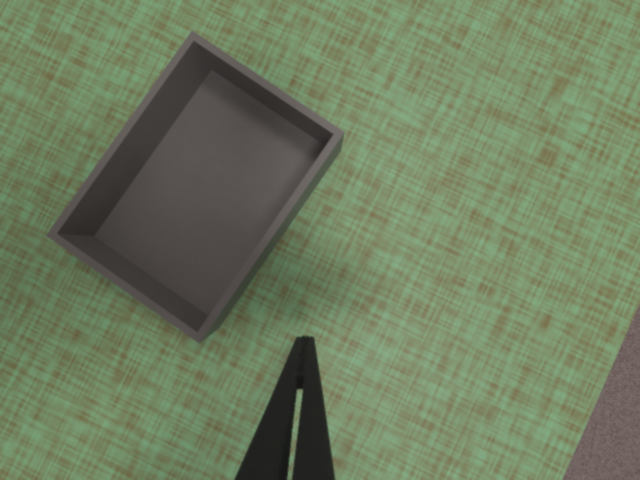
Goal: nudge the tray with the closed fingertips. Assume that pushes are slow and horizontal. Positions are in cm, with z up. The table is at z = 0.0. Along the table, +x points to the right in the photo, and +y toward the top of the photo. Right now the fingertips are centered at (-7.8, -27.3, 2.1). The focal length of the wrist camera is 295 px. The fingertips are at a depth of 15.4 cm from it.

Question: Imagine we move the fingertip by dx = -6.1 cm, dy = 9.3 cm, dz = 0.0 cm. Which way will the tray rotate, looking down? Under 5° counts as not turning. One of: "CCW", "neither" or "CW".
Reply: neither

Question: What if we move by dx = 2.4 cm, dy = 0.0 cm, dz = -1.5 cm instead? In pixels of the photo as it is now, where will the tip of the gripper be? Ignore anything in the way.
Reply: (349, 333)

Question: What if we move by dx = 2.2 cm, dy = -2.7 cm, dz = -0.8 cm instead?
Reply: (346, 387)

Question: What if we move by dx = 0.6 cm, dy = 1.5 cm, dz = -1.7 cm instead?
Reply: (317, 306)
